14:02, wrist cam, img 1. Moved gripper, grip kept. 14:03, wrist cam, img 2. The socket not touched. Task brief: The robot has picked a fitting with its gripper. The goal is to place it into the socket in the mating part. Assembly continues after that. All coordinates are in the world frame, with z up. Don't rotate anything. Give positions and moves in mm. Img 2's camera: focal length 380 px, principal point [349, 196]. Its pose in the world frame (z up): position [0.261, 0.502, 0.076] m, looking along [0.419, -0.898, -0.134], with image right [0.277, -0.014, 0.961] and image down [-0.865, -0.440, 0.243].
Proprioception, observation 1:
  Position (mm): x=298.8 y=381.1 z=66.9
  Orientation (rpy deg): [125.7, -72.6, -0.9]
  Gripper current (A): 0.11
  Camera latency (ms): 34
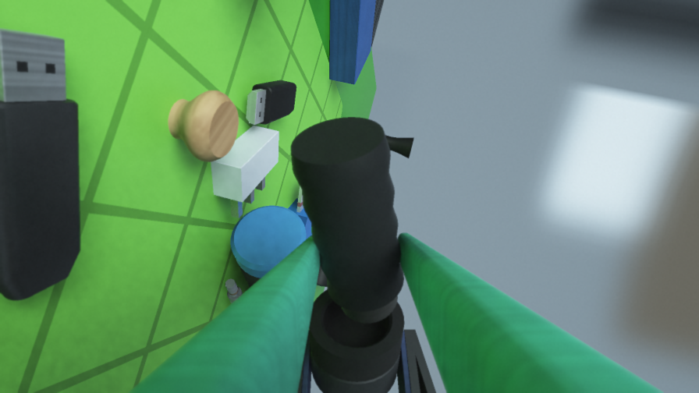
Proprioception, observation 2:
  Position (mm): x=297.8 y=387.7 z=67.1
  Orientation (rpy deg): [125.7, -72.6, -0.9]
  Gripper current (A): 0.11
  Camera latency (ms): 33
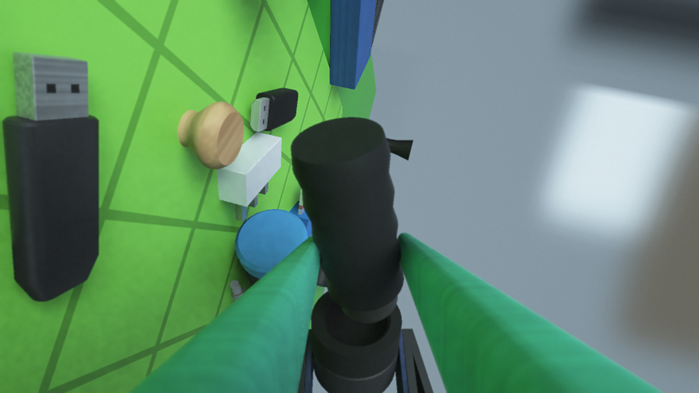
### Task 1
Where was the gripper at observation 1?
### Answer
x=298.8 y=381.1 z=66.9
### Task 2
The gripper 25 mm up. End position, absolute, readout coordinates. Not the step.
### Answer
x=297.8 y=387.7 z=92.1
